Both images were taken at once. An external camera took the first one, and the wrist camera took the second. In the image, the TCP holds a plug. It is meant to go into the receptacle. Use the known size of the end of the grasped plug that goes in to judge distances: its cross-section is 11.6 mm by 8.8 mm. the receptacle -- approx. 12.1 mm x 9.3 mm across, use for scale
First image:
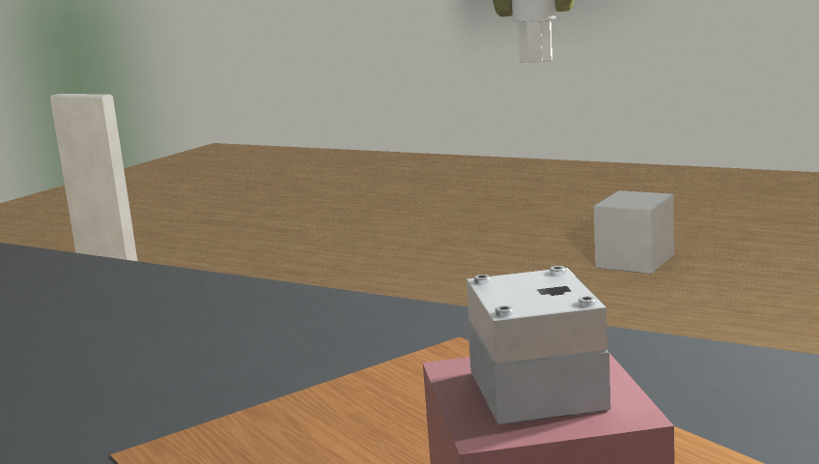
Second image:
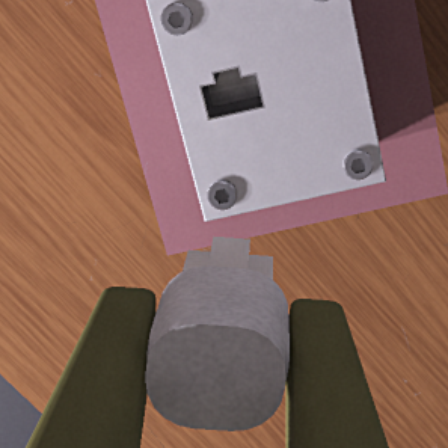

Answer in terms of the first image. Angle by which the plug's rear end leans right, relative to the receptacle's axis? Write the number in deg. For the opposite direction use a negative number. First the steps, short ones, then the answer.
Leading end at [536, 61]
20 mm back along its center line: [533, 6]
If it were straight, that would be at [533, 6]
The difference has a component of 0.0 px left
At about 2.75 px/mm, that's 0.0 / 2.75 = 0.0 mm
Its rear end leans asin(0.0 / 20) = 0° that way
=> 0

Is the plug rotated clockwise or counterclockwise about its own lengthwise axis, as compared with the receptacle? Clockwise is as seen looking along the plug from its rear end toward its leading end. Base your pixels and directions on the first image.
clockwise

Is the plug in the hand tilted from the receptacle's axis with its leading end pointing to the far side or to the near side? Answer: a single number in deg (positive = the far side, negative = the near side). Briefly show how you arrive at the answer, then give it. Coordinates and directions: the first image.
If it were straight, the plug would be seen about 84° from end-on
It's seen about 84° from end-on
Its rear end leans 84 - 84 = 0°
=> 0

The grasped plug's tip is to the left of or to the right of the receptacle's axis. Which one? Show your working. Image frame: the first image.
Leading end at [536, 61], receptacle at [554, 290]
Gap along the axis ≈ 86.5 mm
Pushed straight in, it lands at [545, 282]
Its miss has a component of 8.5 px left
Scale that way ≈ 2.6 px/mm
Offset = 8.5 / 2.6 = 3.3 mm
=> left

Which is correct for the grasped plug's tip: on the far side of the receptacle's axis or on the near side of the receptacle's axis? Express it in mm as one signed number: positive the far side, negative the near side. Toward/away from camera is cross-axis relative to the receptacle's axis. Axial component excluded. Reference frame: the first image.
10.4
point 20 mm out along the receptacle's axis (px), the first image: [552, 240]
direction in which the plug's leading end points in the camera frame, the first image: [0.07, 0.96, 0.26]
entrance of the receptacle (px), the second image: [232, 96]
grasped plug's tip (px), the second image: [229, 275]
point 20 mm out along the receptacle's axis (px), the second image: [228, 113]
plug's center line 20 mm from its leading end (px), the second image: [221, 331]
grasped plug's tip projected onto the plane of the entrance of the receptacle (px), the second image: [246, 144]

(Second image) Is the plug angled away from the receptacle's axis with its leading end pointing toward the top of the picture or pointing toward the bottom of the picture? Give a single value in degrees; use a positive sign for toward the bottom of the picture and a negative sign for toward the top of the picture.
0

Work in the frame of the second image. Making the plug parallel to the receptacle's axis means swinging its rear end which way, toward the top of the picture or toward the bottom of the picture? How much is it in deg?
0°
